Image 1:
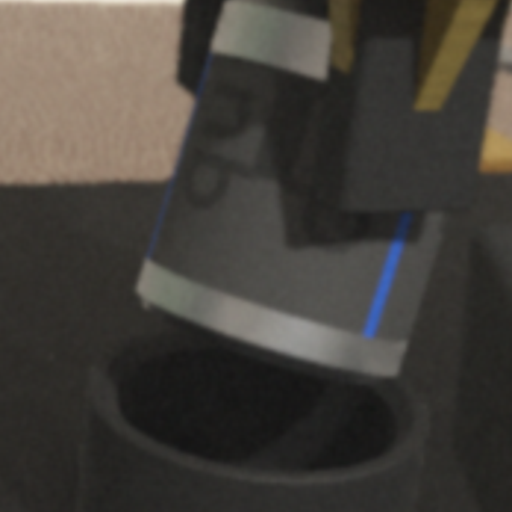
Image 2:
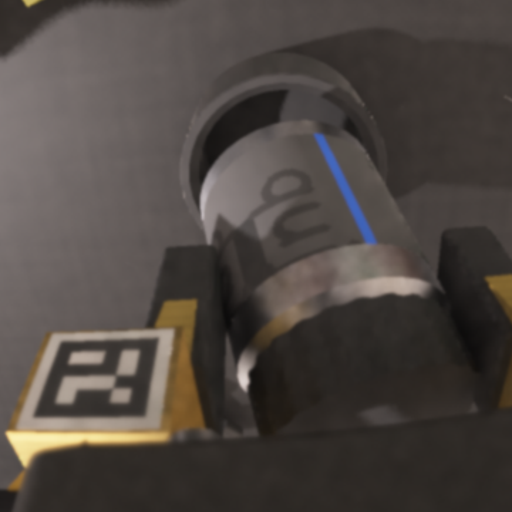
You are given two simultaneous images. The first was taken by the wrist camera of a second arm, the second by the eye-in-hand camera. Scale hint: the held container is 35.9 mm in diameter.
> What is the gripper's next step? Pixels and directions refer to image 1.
Tilt the held container's back end 10° to the left and 17° toward the viewer, pivoting on its leading end. Then slide it straight in.

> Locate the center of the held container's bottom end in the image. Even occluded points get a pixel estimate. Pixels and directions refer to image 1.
(262, 344)

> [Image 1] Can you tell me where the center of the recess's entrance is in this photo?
(258, 393)

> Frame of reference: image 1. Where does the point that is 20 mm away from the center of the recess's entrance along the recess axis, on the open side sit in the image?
(276, 253)

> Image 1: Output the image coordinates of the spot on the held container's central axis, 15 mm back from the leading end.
(296, 235)

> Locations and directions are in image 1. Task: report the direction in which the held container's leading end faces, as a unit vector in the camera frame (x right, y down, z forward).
[-0.30, 0.95, 0.07]

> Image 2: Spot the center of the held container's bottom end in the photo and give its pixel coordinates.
(285, 188)

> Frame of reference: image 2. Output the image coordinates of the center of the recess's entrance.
(284, 175)

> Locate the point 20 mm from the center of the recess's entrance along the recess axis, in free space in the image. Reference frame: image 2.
(290, 218)

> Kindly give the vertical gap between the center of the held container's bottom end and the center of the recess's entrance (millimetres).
7

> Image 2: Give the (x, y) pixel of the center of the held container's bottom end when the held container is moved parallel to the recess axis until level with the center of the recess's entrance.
(284, 174)

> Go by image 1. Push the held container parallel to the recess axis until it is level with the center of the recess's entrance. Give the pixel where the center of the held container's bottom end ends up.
(255, 393)

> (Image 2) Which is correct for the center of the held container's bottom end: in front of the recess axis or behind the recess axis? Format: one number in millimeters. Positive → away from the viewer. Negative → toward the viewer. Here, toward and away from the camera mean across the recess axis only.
0

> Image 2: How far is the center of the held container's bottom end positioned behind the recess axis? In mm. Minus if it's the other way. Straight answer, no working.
0
